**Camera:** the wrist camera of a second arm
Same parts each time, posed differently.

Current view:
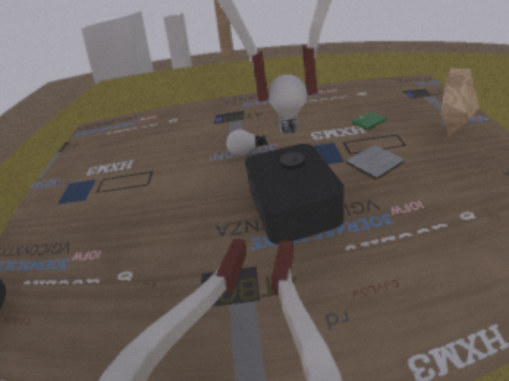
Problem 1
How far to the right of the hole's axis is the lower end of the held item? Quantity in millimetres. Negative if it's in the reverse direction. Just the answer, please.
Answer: -0.6
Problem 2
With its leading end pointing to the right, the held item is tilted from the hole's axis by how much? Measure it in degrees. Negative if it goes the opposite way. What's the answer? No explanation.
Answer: -3
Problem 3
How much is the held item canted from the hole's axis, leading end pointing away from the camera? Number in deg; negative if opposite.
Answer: 0
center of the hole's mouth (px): (292, 158)
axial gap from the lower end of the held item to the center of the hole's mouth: 25.1 mm

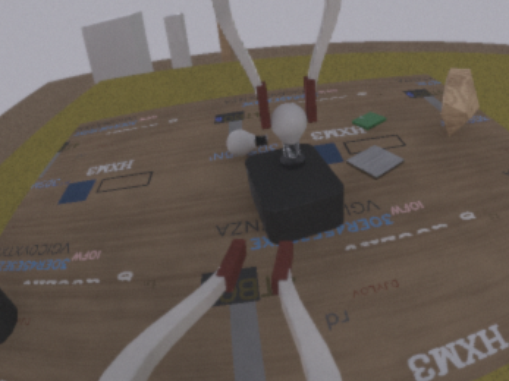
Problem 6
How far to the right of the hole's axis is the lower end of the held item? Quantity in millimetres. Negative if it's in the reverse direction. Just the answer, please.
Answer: 0.0
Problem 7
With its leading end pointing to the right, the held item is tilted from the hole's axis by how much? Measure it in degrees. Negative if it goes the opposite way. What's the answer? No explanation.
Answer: 0
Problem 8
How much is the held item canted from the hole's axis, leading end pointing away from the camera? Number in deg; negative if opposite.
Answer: 0
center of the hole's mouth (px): (292, 158)
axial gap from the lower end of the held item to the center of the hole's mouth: 3.3 mm

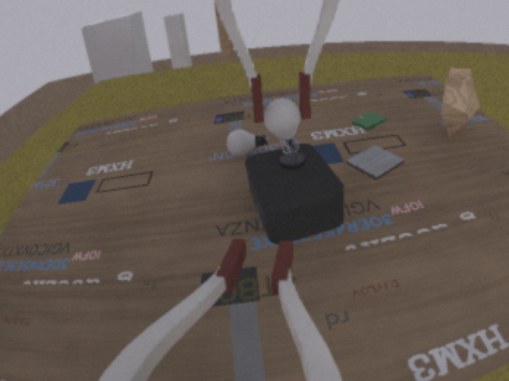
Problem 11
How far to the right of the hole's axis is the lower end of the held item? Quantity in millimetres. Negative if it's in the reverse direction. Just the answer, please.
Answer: -0.1
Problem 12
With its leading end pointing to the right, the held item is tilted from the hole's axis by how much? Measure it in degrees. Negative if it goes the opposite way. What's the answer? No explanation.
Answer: 9
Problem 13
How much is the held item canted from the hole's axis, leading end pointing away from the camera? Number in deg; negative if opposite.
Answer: 1
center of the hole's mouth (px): (292, 158)
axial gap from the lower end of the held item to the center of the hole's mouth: 7.8 mm

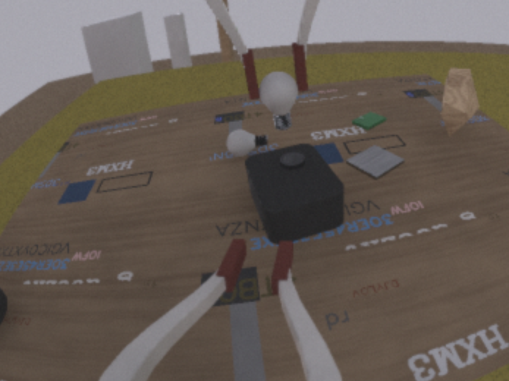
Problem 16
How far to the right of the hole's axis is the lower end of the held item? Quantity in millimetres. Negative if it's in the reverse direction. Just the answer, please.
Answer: -4.0
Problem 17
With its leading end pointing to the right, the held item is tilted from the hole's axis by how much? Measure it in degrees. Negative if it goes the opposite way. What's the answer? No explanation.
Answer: 2
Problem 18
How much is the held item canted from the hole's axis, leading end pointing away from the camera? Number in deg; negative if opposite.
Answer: 3
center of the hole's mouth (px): (292, 158)
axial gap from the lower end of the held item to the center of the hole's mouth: 27.1 mm

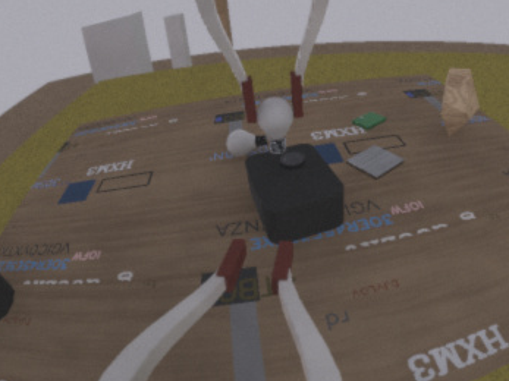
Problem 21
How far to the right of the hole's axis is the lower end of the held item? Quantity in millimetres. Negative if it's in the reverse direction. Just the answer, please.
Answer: -9.3
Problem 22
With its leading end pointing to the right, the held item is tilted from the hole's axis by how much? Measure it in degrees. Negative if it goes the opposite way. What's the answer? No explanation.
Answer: -1
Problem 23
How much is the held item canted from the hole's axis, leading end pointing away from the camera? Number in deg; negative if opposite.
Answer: -4
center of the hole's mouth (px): (292, 158)
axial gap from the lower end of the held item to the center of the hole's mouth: 8.1 mm

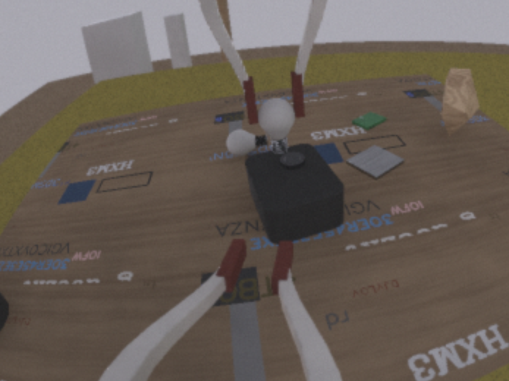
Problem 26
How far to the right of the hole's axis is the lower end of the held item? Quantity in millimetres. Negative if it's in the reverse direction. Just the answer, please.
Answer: -8.1
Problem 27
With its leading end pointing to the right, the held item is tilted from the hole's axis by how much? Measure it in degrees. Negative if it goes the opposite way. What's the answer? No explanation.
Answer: 0
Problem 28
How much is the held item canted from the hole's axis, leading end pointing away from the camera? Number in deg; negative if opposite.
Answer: 0
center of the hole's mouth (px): (292, 158)
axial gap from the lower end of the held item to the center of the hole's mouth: 7.4 mm
